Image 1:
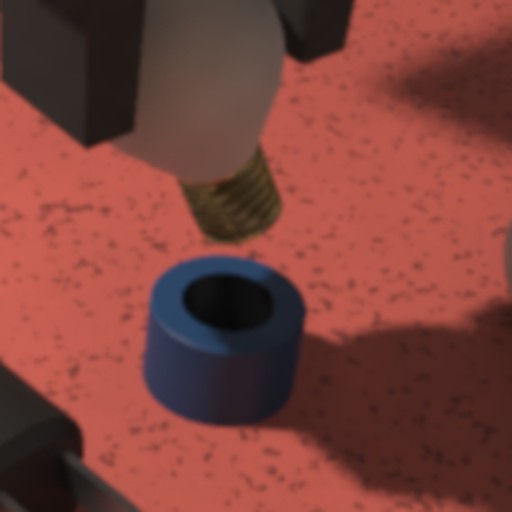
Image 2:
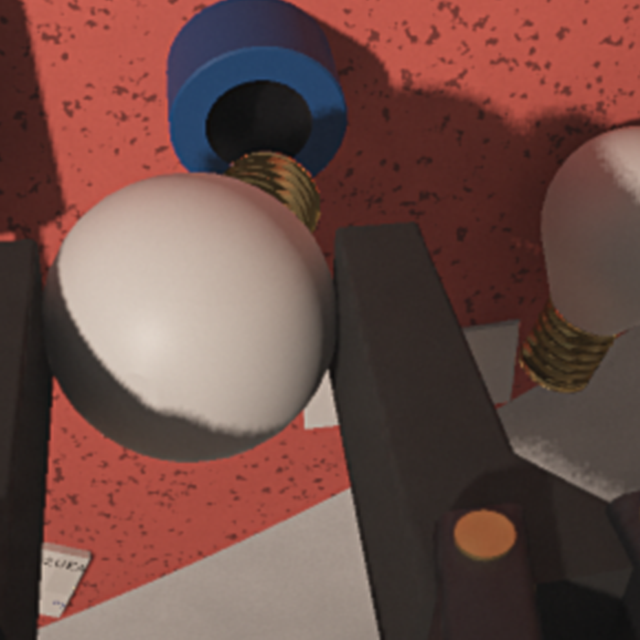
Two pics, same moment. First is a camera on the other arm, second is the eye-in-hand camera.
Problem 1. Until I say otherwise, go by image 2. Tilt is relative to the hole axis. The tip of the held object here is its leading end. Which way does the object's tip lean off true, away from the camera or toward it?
Away
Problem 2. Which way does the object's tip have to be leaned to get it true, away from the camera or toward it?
Toward
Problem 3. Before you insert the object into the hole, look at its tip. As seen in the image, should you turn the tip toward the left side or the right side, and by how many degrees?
The left side, 19 degrees
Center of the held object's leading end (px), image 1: (241, 217)
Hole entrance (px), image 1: (228, 301)
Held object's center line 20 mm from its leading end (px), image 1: (201, 120)
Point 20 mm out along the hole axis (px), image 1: (242, 202)
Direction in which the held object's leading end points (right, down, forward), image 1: [0.40, 0.66, 0.63]
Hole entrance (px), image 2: (258, 126)
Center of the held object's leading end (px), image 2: (270, 198)
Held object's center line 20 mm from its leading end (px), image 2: (223, 267)
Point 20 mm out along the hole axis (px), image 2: (273, 210)
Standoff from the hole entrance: 17.2 mm
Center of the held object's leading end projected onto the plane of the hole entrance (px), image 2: (258, 127)
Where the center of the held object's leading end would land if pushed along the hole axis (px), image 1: (228, 302)
